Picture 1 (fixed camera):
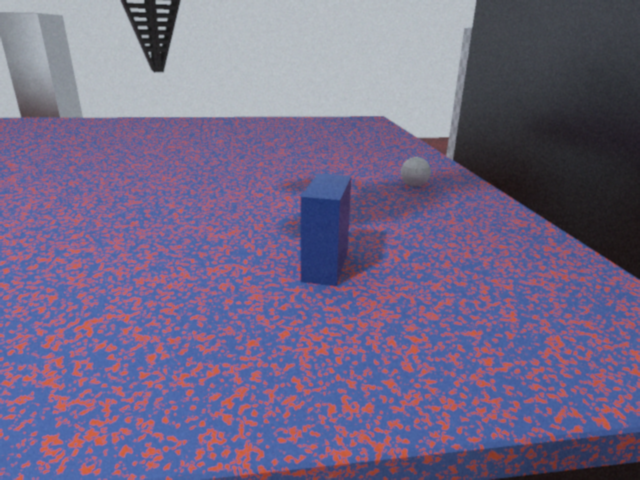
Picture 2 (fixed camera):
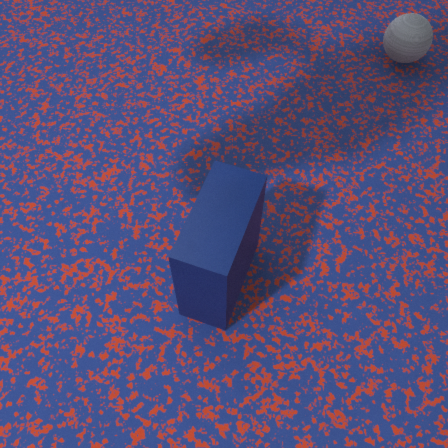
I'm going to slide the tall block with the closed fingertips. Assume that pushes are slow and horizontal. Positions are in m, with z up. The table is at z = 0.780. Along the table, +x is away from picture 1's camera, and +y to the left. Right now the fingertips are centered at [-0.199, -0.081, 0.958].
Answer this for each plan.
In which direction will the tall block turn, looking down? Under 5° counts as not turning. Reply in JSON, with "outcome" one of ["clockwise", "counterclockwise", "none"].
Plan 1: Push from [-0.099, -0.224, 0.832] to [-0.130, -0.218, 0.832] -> {"outcome": "clockwise"}
